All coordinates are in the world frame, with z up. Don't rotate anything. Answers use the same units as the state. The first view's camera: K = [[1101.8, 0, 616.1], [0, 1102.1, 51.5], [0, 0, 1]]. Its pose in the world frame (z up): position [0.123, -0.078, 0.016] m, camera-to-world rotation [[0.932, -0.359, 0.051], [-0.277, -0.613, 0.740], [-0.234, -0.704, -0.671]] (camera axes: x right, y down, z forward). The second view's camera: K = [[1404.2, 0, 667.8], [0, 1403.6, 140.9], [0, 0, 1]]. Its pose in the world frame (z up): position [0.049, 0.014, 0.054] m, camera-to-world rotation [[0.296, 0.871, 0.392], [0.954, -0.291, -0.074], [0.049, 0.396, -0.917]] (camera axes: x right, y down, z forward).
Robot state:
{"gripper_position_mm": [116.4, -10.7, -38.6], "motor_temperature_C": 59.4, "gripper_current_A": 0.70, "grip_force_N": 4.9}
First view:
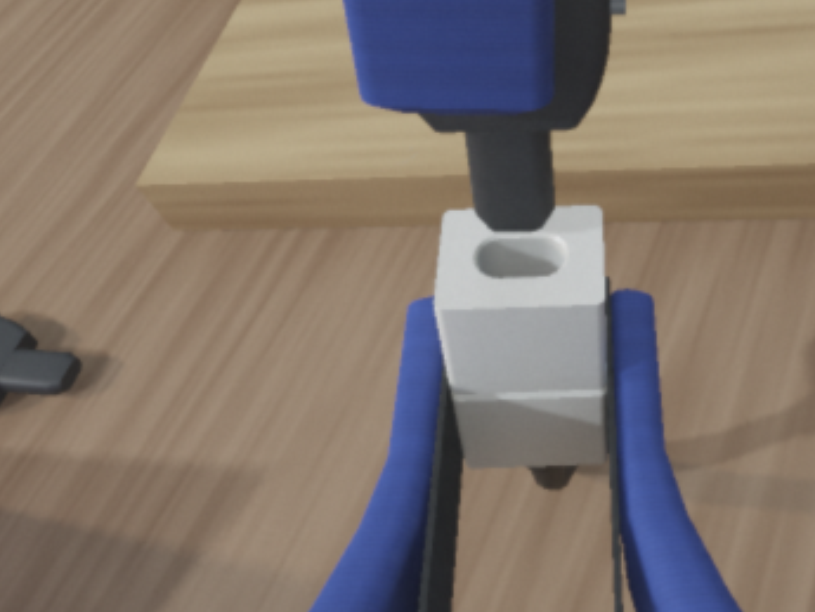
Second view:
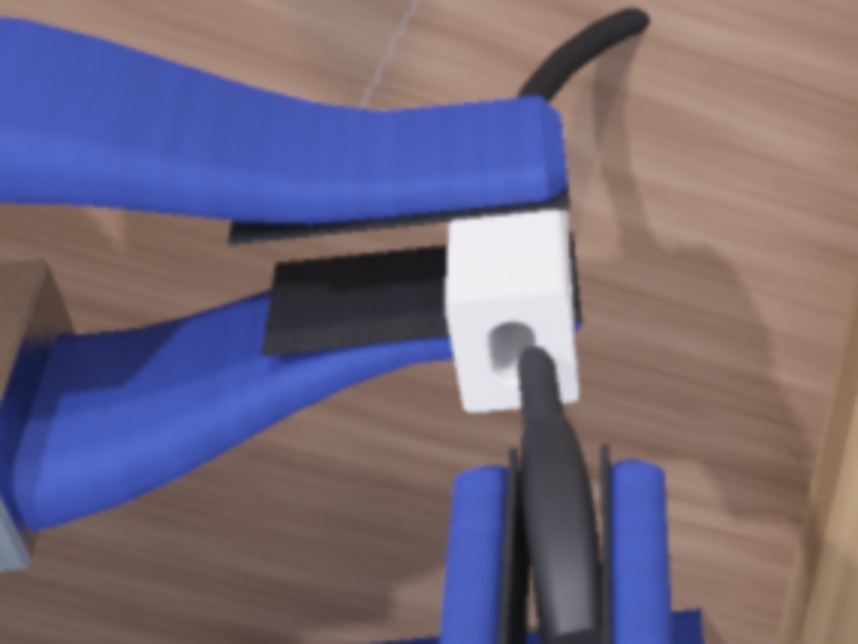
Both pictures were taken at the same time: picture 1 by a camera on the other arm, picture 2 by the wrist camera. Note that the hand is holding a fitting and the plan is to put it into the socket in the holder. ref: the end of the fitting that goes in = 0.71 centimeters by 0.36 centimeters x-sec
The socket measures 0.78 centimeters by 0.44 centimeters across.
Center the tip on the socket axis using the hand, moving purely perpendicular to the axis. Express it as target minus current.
[-0.2, -2.0, 0.0]
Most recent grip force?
4.9 N
